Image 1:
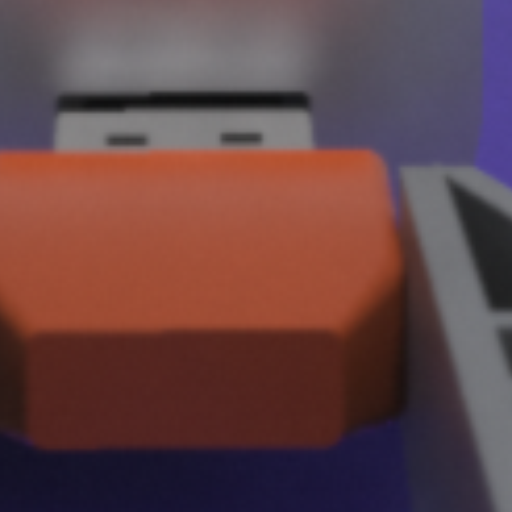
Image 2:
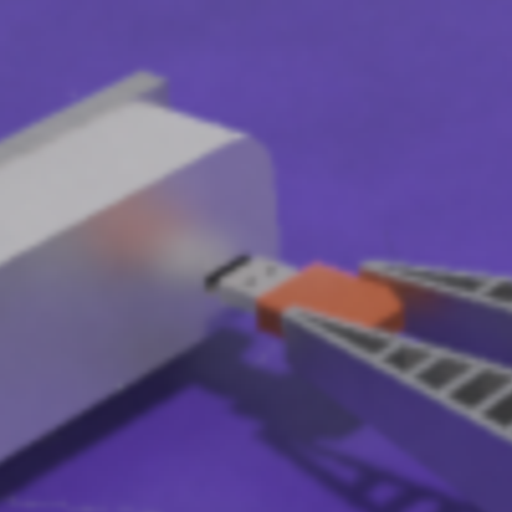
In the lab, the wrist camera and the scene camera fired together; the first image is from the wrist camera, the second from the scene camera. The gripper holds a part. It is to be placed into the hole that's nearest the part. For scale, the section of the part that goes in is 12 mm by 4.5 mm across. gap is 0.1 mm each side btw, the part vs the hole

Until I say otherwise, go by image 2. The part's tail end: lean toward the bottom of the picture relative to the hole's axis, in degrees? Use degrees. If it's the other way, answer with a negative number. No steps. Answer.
0

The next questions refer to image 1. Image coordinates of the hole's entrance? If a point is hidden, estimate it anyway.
(183, 139)

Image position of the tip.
(183, 155)

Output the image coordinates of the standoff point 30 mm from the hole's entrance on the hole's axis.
(184, 323)

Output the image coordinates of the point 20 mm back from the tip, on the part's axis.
(184, 274)

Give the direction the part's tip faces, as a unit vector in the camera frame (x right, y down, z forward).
[0.00, -0.21, 0.98]

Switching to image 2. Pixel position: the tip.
(239, 278)

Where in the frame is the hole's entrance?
(228, 274)

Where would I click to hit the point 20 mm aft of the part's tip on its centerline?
(318, 307)

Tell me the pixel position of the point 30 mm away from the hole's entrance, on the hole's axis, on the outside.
(348, 318)

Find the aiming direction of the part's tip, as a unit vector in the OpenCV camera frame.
[-0.81, -0.24, 0.53]

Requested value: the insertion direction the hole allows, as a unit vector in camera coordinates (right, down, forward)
[-0.81, -0.24, 0.53]

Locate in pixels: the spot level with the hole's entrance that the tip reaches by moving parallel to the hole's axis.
(228, 274)

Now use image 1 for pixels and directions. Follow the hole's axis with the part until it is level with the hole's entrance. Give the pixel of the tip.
(183, 140)
